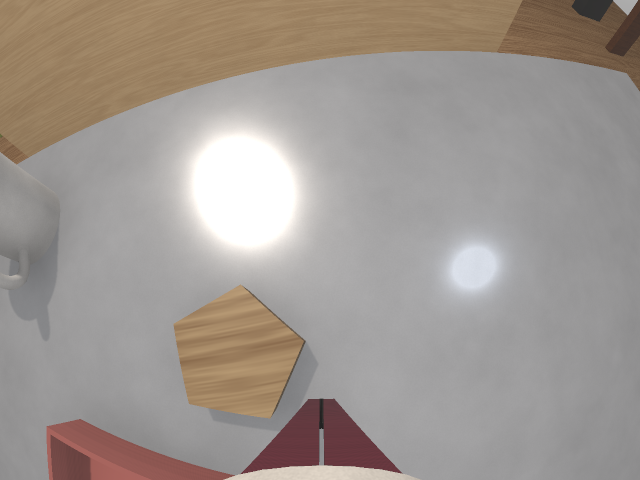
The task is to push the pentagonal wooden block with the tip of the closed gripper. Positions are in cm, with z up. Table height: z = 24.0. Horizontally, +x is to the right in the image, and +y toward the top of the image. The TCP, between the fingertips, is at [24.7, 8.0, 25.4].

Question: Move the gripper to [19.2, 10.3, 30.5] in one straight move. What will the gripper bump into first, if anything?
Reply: Nothing

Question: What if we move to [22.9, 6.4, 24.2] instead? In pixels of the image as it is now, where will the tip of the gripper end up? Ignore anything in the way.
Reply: [289, 422]

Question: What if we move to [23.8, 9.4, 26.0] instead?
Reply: [303, 376]
